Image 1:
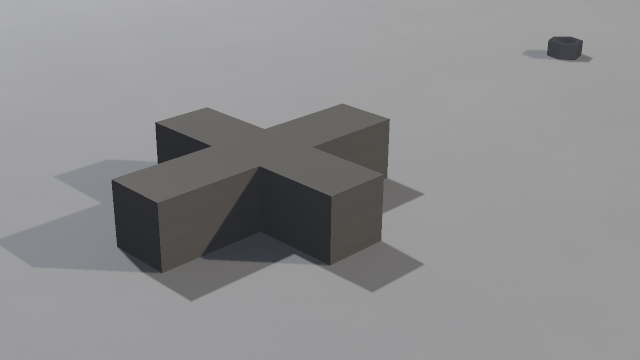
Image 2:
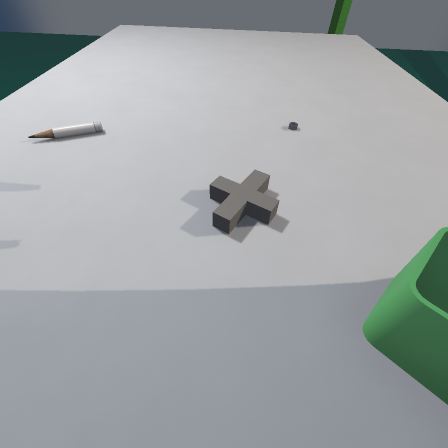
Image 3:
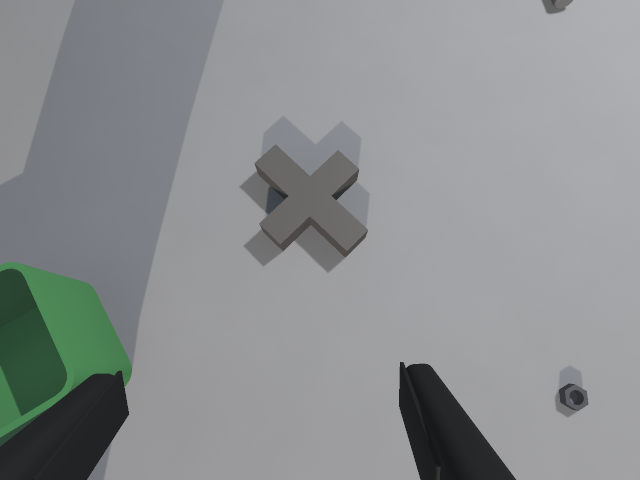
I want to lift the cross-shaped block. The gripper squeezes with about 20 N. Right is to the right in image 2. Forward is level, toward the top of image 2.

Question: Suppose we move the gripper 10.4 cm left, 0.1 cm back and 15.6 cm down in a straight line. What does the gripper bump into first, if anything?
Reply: The cross-shaped block
